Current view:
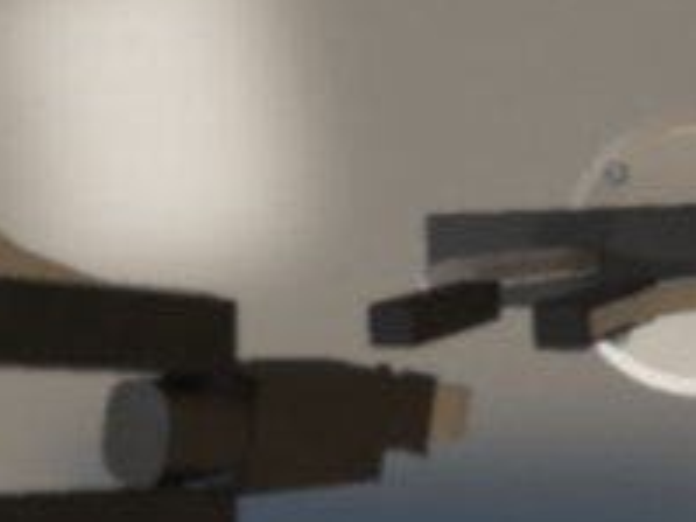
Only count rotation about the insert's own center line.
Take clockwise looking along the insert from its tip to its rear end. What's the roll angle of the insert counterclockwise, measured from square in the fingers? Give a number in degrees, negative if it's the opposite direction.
12
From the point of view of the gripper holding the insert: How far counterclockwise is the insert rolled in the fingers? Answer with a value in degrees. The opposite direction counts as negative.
-12
